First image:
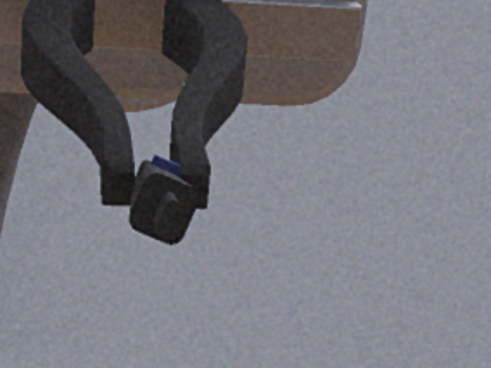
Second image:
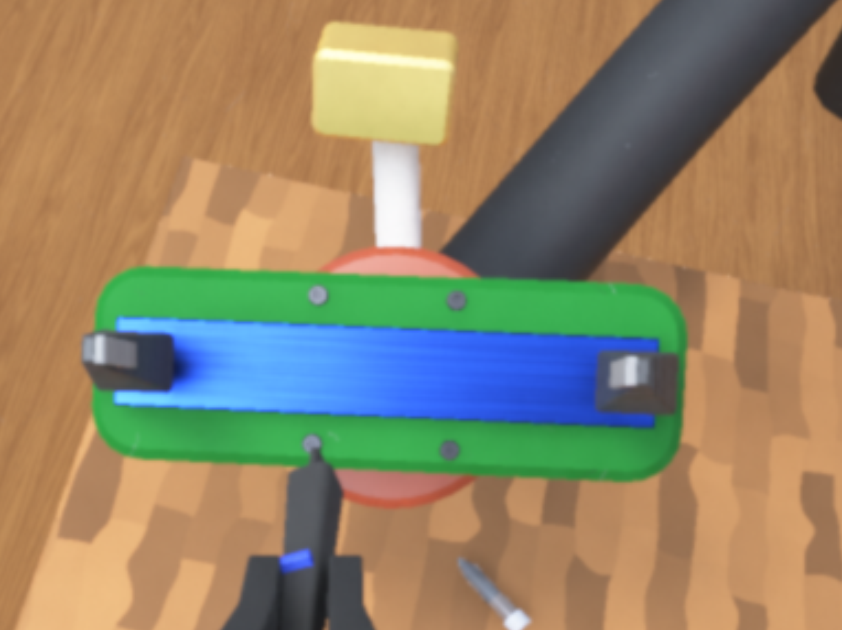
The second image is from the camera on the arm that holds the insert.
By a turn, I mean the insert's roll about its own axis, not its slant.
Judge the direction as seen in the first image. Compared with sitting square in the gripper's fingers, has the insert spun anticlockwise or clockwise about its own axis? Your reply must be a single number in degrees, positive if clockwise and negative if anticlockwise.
21
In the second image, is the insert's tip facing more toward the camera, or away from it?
Away
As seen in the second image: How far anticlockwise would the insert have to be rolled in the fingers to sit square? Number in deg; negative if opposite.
-21
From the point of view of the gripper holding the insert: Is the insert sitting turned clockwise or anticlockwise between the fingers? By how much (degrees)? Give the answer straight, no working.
21° anticlockwise
